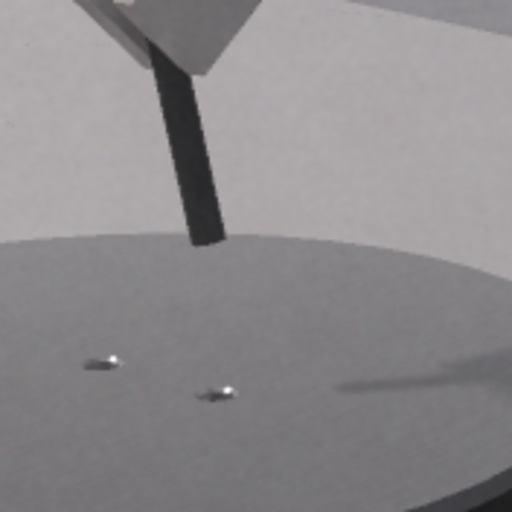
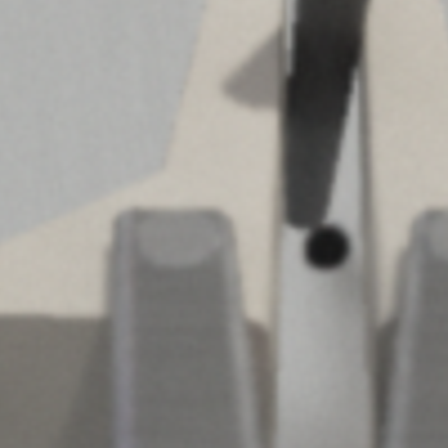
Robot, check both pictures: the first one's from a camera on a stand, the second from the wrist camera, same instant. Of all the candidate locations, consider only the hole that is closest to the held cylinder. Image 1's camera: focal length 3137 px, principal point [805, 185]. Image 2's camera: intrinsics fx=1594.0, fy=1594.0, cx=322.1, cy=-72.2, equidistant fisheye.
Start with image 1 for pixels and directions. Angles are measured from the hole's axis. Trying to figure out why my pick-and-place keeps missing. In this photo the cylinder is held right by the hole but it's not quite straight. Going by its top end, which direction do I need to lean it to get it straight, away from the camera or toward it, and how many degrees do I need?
Toward the camera, 4°
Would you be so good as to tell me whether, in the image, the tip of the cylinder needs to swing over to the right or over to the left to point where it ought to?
It needs to swing 9° over to the left.
